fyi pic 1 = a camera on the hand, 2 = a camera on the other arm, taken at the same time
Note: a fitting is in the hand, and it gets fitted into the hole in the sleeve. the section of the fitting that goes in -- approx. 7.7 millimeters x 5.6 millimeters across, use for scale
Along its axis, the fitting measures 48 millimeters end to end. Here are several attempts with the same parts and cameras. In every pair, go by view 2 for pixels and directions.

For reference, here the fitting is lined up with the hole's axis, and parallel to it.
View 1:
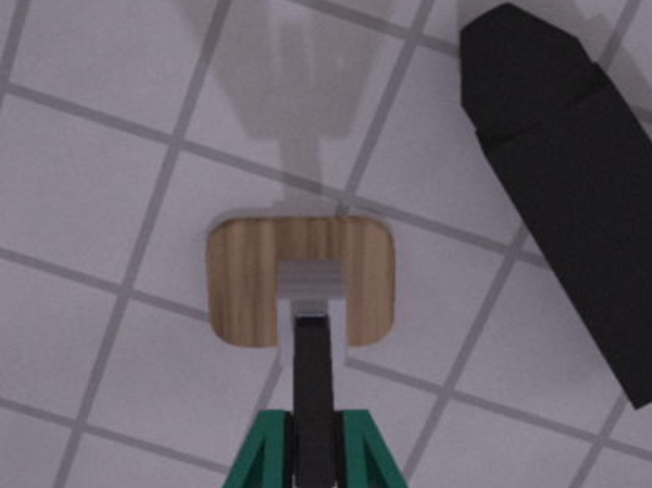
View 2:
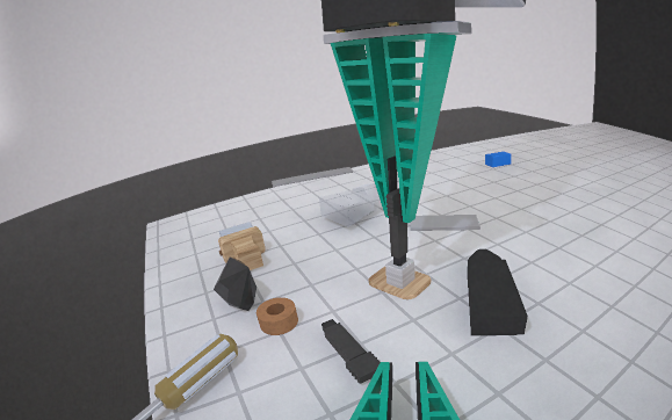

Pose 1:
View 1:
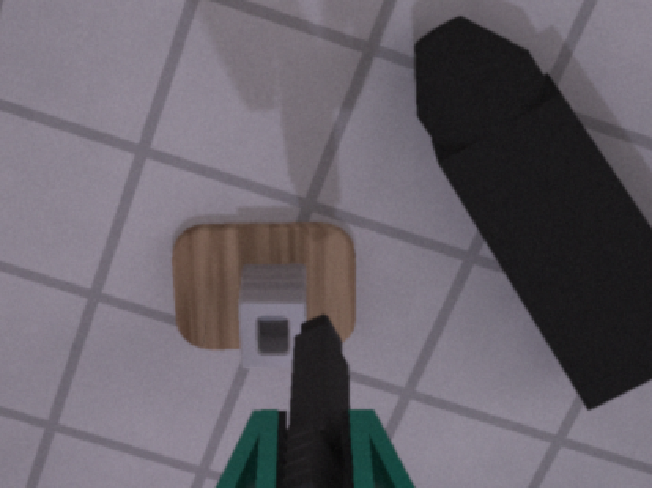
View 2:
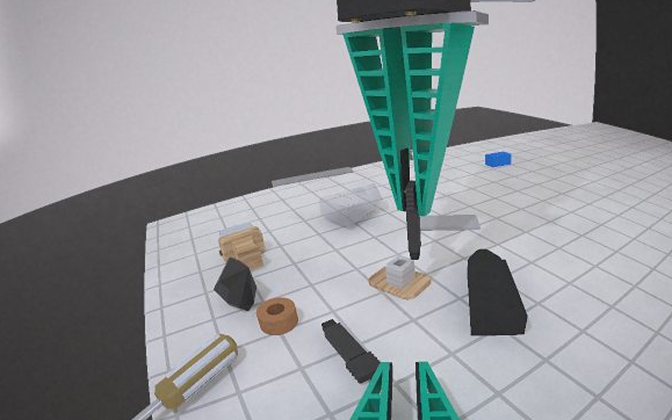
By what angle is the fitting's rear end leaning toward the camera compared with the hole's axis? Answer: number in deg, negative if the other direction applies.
-1
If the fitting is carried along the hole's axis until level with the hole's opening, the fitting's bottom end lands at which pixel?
(415, 263)
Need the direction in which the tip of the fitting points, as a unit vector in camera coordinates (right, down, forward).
[0.08, 0.89, 0.44]

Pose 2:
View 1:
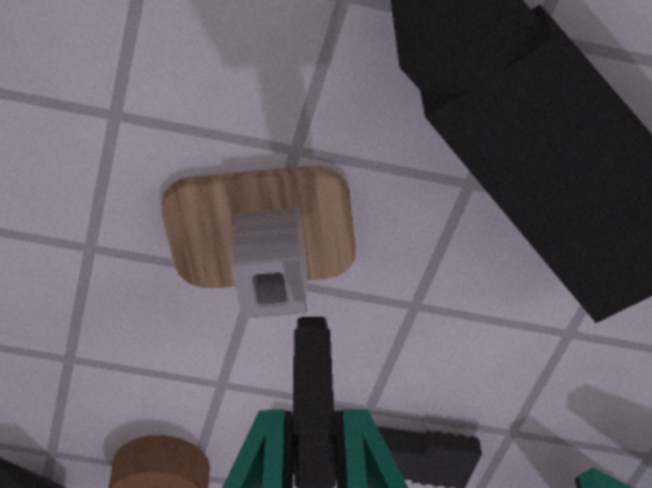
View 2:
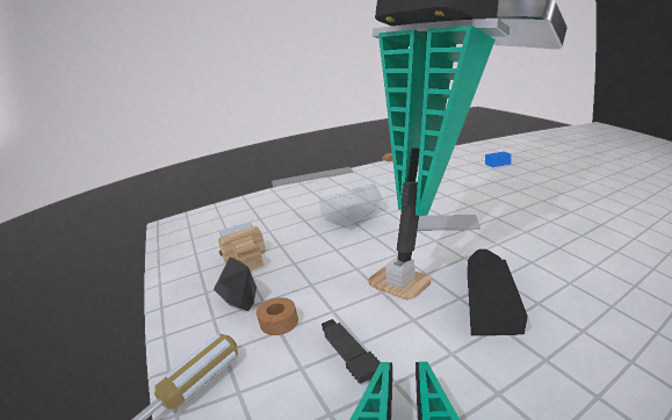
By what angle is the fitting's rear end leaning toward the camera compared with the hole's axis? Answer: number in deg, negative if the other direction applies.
-11
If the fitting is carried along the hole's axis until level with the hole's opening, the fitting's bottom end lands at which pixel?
(404, 269)
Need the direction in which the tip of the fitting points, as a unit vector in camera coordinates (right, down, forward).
[-0.11, 0.95, 0.28]
